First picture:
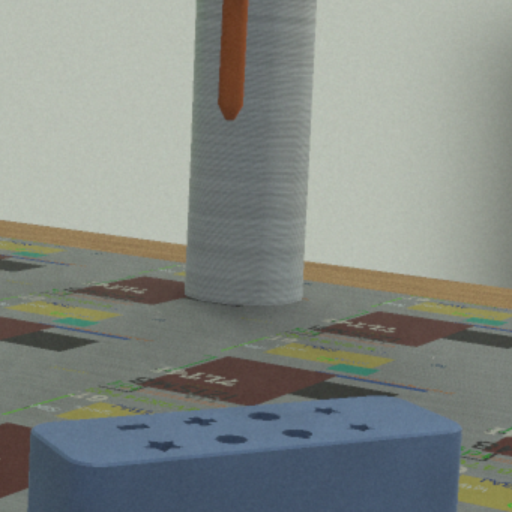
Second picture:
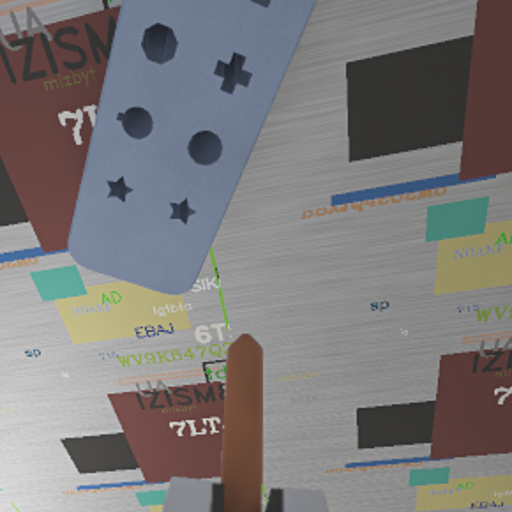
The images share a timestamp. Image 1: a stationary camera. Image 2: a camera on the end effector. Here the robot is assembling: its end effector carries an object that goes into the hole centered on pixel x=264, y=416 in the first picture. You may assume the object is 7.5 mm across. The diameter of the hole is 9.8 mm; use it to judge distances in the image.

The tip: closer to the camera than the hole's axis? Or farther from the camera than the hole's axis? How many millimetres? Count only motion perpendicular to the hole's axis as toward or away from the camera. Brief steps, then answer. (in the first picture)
The first picture: tip at x=229, y=120, hole at x=264, y=416
The second picture: tip at x=245, y=338, hole at x=205, y=148
Let g be the gap along the axis, d the offset away from the first picture's camera, and s the offset to the right in the first picture
s ≈ -14.4 mm
In the first picture it looks 85.1 mm out along the axis: 0.97 g + 0.25 d = 85.1
In the second picture it looks 12.1 mm across the axis (right is positive): 0.74 d - 0.68 s = 12.1
Solving: g = 86.9 mm, d = 3.1 mm
Answer: 3.1 mm farther
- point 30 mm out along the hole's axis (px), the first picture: x=269, y=316
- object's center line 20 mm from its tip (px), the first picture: x=233, y=52
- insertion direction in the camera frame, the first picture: [-0.05, 1.00, 0.07]
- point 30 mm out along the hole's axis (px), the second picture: x=199, y=209
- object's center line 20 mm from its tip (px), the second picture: x=243, y=409
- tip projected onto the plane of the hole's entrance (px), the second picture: x=251, y=122
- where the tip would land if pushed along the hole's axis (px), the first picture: x=215, y=411
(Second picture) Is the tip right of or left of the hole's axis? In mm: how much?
12.5 mm right
